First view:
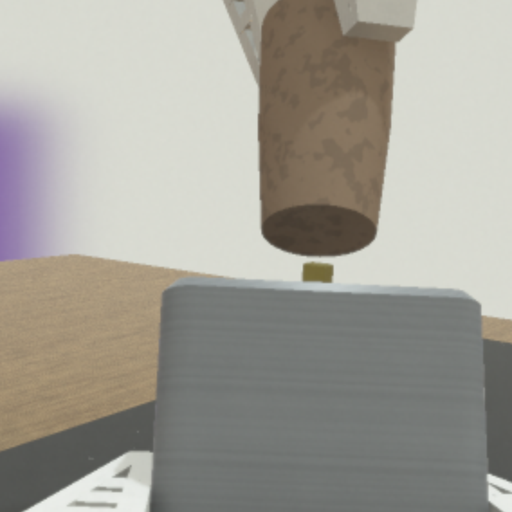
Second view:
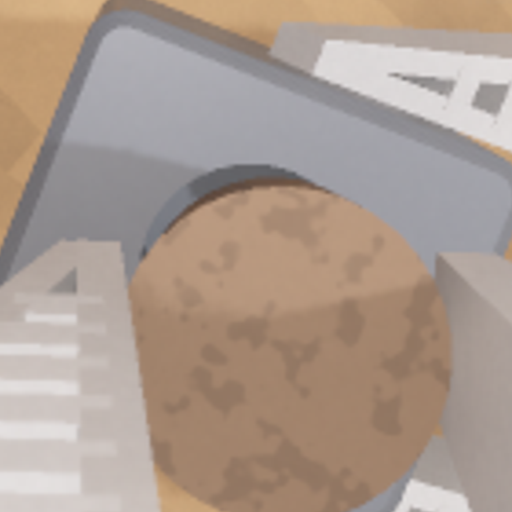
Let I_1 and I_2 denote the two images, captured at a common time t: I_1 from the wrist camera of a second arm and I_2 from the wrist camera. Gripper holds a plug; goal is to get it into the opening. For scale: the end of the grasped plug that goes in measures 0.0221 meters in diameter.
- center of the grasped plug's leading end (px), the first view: [318, 232]
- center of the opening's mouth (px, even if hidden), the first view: [302, 328]
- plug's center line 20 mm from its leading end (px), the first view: [323, 124]
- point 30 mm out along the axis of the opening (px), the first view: [304, 151]
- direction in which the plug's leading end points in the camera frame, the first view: [-0.08, 0.95, -0.30]
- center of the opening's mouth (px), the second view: [250, 274]
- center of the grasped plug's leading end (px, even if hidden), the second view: [266, 282]
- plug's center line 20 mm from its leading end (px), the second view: [273, 314]
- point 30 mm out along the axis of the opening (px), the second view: [275, 345]
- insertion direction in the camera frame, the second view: [0.01, -0.07, 1.00]
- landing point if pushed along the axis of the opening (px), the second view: [253, 249]
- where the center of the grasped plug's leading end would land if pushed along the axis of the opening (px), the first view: [317, 330]
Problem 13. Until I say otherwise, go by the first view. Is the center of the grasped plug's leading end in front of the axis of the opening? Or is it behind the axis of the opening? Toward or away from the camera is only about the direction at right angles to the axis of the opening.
behind
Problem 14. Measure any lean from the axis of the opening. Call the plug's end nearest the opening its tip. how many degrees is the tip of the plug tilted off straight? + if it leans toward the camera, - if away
+5°
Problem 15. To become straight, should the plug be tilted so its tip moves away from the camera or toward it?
It should be tilted so its tip moves away from the camera.
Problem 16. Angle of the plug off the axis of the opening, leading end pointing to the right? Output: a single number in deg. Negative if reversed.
-2
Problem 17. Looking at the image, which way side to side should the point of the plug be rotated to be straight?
Right
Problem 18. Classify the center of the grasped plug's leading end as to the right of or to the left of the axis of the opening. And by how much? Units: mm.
2.4 mm right
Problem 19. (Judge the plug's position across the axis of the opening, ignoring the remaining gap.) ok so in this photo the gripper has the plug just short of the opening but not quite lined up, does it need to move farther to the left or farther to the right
farther to the left
